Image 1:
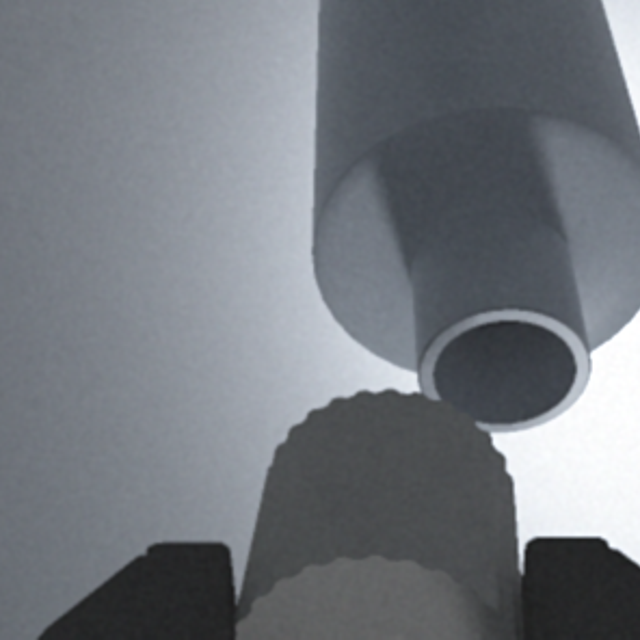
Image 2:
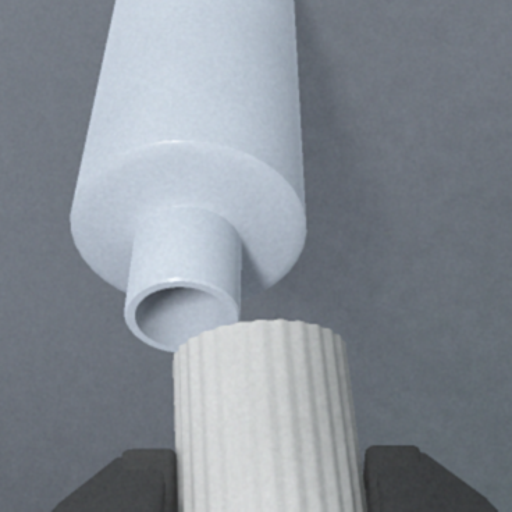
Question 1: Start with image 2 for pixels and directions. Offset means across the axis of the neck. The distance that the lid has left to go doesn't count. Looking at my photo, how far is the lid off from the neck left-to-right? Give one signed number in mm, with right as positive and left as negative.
+12 mm
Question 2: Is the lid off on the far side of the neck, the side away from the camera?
No
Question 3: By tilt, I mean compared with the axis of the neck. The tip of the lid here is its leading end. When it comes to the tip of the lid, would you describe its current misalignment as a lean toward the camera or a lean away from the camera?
Toward
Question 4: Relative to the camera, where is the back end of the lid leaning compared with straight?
Away from the camera
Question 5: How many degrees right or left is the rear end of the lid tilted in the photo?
5° right.
